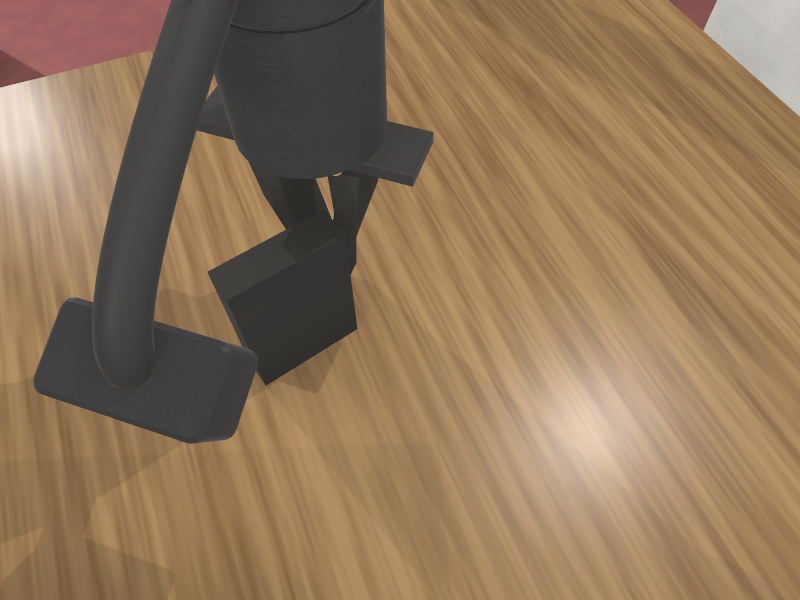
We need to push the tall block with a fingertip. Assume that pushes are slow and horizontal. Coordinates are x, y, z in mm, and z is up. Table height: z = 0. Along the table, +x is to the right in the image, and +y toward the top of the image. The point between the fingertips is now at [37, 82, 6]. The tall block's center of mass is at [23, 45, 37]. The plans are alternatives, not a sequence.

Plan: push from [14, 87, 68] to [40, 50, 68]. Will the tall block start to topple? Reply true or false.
true

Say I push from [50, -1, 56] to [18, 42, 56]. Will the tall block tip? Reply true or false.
true
